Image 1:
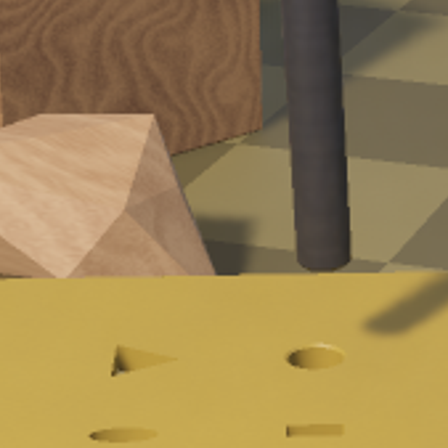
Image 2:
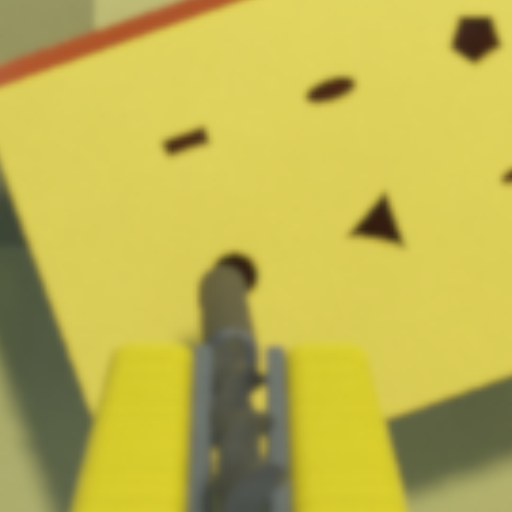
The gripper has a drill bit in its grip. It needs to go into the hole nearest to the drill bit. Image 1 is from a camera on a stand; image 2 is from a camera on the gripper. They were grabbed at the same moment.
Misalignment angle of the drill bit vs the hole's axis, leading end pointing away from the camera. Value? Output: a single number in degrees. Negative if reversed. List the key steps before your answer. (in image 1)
Leading end at [324, 263]
20 mm back along its center line: [314, 90]
If it were straight, that would be at [322, 91]
The difference has a component of 0.9 px away from the camera
At about 3.0 px/mm, that's 0.9 / 3.0 = 0.3 mm
Its tail end leans asin(0.3 / 20) = 1° that way, so its leading end points toward the camera
So: -1

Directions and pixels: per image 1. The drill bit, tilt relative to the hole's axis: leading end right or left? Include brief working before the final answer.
Leading end at [324, 263]
20 mm back along its center line: [314, 90]
If it were straight, that would be at [322, 91]
The difference has a component of 7.3 px left
At about 9.42 px/mm, that's 7.3 / 9.42 = 0.8 mm
Its tail end leans asin(0.8 / 20) = 2° that way, so its leading end points right
So: Right

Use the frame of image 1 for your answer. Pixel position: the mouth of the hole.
[315, 356]

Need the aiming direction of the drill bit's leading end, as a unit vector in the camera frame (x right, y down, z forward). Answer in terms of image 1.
[0.01, 0.94, 0.35]

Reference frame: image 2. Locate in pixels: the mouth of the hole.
[234, 277]

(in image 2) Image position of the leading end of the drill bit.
[221, 289]

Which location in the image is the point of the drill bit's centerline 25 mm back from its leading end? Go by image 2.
[228, 337]

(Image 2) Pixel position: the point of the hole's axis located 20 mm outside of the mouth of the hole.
[234, 311]

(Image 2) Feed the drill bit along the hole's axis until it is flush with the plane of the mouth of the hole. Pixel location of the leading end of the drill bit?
[222, 270]

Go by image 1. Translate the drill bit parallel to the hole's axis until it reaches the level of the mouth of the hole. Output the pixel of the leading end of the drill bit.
[326, 361]

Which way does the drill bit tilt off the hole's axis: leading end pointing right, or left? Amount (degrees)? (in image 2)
2° left
